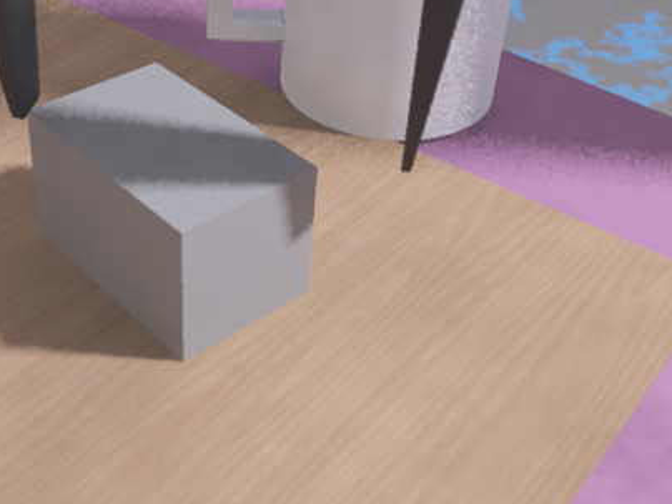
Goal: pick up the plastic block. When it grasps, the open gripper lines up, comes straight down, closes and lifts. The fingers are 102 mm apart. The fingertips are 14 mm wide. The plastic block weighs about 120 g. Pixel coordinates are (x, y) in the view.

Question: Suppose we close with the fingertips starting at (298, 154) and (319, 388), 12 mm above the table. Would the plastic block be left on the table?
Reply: Yes
